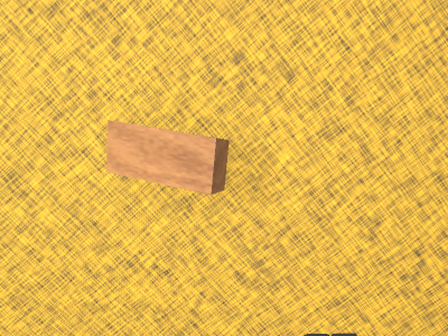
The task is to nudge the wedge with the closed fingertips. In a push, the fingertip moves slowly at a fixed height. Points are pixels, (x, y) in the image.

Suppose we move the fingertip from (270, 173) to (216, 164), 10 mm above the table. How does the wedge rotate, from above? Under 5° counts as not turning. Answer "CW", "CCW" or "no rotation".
no rotation
